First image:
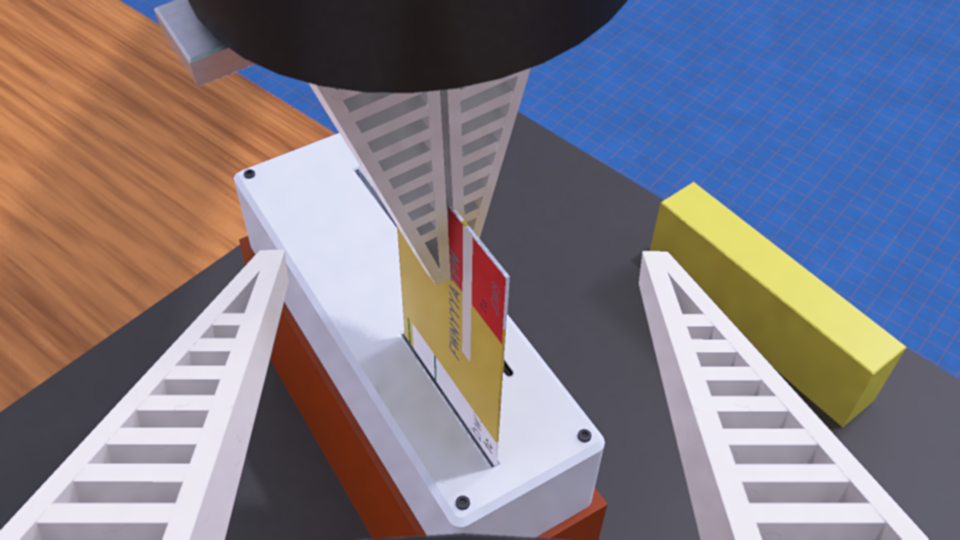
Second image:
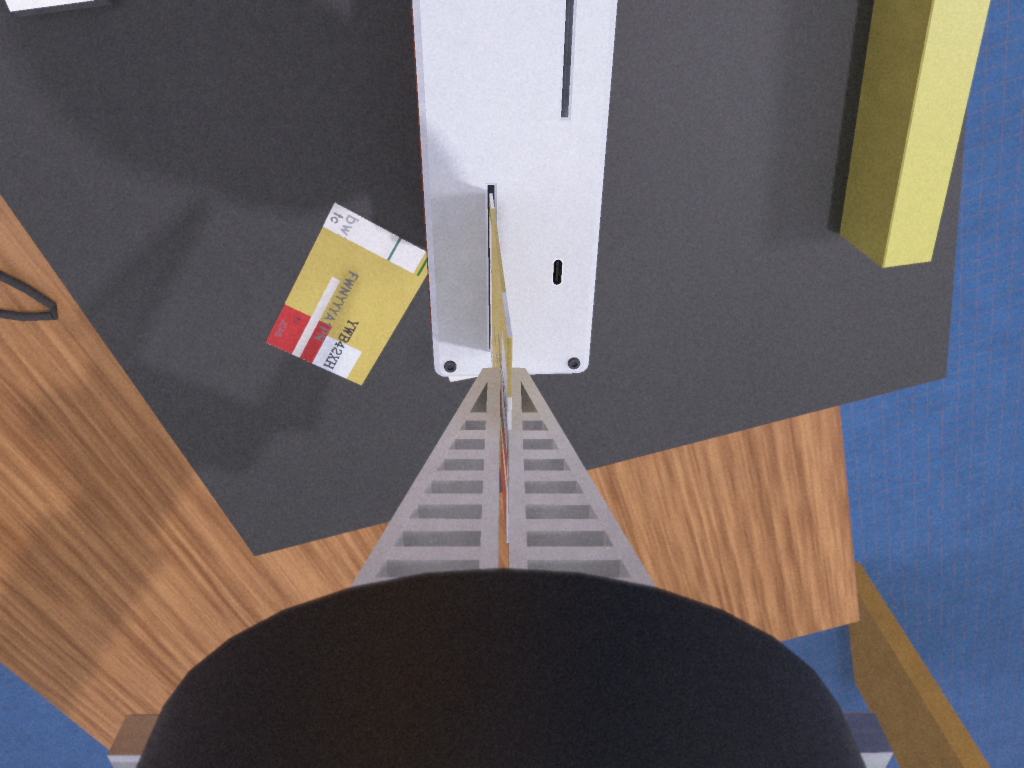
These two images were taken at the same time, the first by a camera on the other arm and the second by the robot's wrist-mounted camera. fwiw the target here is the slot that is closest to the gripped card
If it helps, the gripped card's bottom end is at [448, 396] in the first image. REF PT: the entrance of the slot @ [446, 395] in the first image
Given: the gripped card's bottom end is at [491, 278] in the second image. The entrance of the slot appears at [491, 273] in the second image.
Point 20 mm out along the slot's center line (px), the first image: [446, 357]
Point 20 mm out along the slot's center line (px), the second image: [494, 301]
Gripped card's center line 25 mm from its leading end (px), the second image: [495, 315]
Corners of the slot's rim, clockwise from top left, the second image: [487, 186], [494, 186], [495, 349], [489, 349]
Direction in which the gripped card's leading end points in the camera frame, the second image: [-0.07, -0.54, 0.84]
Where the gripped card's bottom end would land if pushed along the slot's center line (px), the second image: [491, 277]
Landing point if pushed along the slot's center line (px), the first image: [448, 398]

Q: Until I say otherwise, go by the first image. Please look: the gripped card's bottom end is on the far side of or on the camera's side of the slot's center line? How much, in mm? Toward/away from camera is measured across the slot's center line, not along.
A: 1.2 mm to the camera's side

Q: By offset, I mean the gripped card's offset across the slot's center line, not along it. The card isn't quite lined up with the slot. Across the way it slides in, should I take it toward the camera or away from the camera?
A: away

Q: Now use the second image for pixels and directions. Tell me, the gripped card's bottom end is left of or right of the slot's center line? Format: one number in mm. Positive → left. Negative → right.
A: 0.3
